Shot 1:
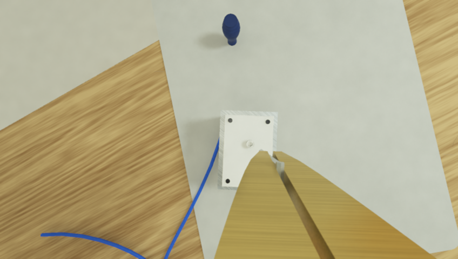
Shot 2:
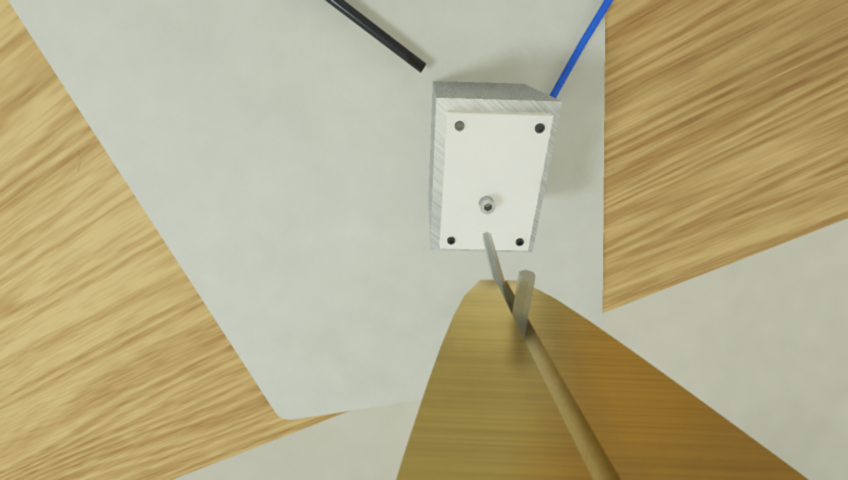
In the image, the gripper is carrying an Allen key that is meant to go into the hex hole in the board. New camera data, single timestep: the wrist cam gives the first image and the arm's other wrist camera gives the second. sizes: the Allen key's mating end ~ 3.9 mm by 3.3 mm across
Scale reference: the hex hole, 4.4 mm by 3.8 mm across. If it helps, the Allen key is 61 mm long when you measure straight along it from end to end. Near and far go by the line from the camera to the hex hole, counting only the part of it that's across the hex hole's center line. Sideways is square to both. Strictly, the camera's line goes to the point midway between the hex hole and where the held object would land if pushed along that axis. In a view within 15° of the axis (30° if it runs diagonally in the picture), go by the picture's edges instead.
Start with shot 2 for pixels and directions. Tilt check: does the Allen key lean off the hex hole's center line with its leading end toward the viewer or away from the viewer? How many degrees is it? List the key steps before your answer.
If it were straight, the Allen key would be seen about 30° from end-on
It's seen about 28° from end-on
Its back end leans 30 - 28 = 2° toward the viewer, so its leading end points away from the viewer
=> Away, 2 deg

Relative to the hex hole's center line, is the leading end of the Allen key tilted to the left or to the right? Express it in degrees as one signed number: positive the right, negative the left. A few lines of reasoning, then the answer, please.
Leading end at [486, 235]
30 mm back along its center line: [497, 278]
If it were straight, that would be at [500, 280]
The difference has a component of 2.3 px to the left
At about 3.17 px/mm, that's 2.3 / 3.17 = 0.7 mm
Its back end leans asin(0.7 / 30) = 1° that way, so its leading end points to the right
=> +1

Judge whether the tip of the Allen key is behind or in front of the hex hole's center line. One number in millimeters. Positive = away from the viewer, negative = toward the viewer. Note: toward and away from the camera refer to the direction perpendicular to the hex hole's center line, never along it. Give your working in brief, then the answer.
Leading end at [486, 235], hex hole at [487, 207]
Gap along the axis ≈ 35.0 mm
Pushed straight in, it lands at [475, 200]
Its miss has a component of 10.4 px toward the viewer
Scale that way ≈ 1.91 px/mm
Offset = 10.4 / 1.91 = 5.4 mm
=> -5.4

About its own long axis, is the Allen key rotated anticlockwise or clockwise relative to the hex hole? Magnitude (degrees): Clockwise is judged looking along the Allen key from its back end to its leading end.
Hard to tell from this view: somewhere between 15 deg clockwise and 18 deg anticlockwise. I'd look again from closer, or from another side.

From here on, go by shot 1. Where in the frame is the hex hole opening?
[250, 144]

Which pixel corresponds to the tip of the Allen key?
[261, 151]

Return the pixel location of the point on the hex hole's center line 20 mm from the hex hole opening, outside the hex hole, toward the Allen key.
[251, 145]

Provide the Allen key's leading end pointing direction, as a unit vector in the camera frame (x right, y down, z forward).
[0.02, 0.00, 1.00]

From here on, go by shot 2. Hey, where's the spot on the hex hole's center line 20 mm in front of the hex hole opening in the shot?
[495, 226]

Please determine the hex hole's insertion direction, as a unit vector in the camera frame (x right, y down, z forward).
[0.00, -0.48, 0.88]

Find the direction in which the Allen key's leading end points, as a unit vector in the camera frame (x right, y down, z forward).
[0.03, -0.47, 0.88]

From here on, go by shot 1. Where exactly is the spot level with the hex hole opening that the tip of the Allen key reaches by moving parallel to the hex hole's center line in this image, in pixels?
[257, 147]
